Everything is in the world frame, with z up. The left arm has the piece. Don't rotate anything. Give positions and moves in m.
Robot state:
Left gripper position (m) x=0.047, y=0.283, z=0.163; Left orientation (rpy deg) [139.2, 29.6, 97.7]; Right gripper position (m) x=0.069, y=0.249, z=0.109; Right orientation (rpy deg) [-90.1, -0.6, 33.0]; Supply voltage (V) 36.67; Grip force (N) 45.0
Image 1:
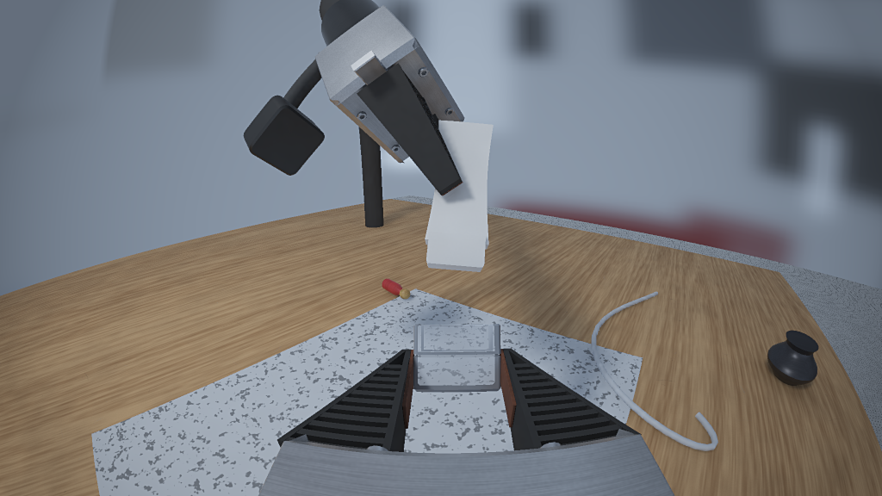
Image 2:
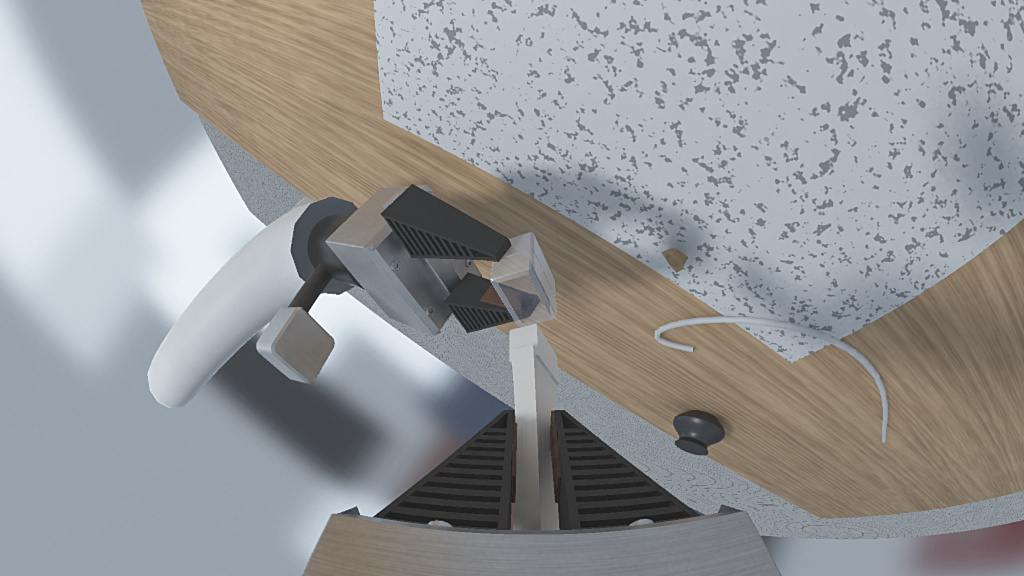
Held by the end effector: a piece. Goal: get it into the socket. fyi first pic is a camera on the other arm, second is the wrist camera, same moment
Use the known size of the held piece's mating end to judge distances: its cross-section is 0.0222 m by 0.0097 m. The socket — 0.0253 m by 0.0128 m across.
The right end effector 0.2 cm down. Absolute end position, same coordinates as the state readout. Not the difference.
x=0.069, y=0.249, z=0.107
